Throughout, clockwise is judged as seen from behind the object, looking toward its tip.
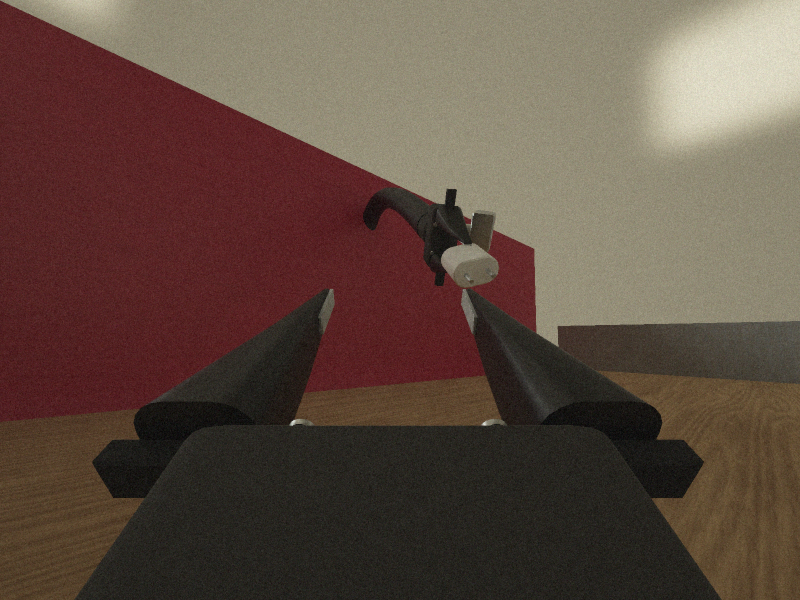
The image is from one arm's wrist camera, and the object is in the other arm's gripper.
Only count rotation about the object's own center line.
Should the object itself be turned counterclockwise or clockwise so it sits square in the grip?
counterclockwise
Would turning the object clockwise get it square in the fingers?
no
